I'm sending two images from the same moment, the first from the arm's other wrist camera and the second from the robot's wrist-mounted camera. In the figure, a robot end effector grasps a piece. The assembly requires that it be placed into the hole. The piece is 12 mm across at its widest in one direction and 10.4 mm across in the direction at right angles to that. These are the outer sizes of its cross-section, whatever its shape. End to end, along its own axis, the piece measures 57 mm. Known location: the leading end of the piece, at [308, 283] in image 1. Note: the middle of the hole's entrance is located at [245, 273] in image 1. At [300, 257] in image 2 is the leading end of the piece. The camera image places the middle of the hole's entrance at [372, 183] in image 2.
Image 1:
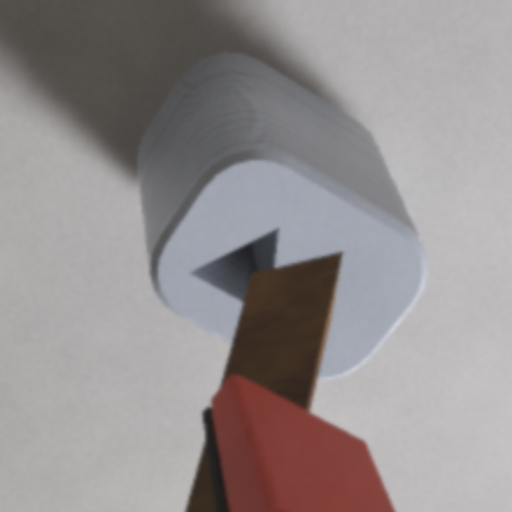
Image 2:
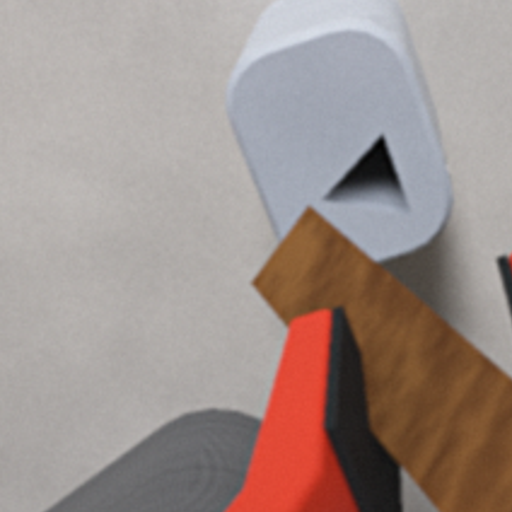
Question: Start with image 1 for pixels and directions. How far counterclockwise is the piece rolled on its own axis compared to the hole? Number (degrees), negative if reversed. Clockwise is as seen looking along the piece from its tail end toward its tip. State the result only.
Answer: 0
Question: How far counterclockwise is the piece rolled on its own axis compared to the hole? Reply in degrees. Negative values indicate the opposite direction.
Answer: 0
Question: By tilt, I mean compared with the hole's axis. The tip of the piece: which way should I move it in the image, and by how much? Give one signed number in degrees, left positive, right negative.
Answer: 21°
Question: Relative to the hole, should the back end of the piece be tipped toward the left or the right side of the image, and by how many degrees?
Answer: Toward the right side, 21 degrees
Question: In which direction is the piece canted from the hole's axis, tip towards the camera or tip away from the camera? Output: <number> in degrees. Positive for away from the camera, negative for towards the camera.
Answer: -12
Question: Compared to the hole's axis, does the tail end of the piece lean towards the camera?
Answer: No
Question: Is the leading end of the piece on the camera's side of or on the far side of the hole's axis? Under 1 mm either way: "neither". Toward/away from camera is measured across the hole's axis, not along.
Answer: Camera's side
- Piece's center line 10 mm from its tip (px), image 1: [293, 343]
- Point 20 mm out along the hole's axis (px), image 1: [263, 349]
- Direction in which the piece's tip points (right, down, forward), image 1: [0.26, -0.81, 0.53]
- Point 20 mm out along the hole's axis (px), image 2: [372, 241]
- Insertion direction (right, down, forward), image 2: [-0.03, -0.33, 0.94]
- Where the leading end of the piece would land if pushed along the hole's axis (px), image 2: [308, 203]
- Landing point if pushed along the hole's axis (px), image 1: [288, 216]
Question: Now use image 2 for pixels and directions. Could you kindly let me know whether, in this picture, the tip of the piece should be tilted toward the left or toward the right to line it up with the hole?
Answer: The tip should be tilted toward the right.
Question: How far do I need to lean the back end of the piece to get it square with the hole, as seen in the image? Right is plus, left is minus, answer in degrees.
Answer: -23°
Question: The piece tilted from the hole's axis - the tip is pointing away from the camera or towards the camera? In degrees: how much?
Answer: 5° away
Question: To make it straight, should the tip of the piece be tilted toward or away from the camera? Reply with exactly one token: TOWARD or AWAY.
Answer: TOWARD
